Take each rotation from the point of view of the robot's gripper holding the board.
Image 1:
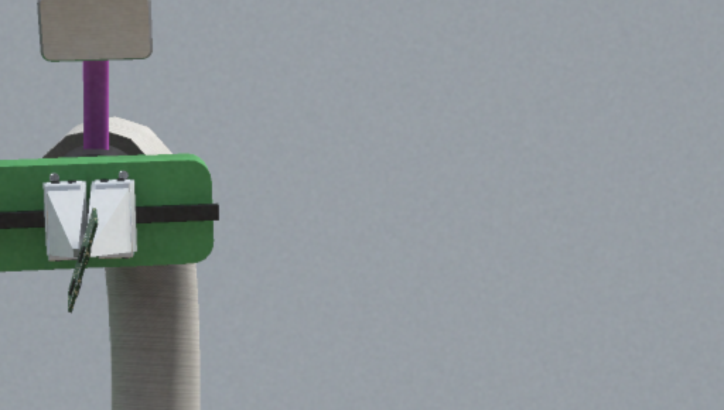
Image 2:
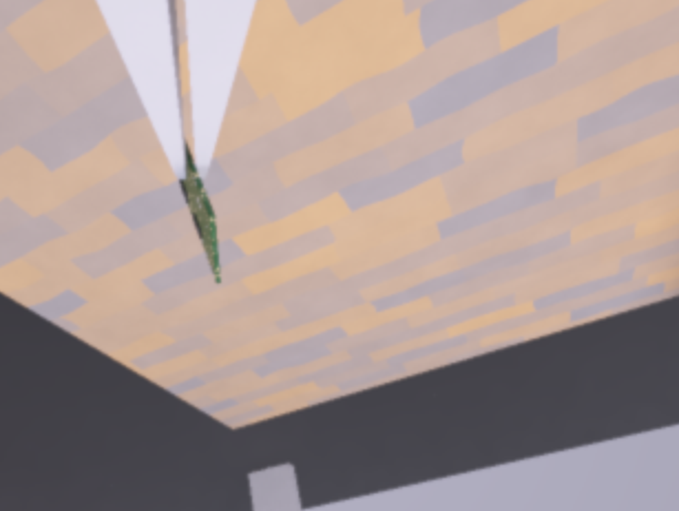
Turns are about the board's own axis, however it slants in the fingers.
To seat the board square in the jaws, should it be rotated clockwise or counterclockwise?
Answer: clockwise

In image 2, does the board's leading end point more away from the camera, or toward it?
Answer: away

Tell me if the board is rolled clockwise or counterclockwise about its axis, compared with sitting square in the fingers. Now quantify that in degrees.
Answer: 19 degrees counterclockwise
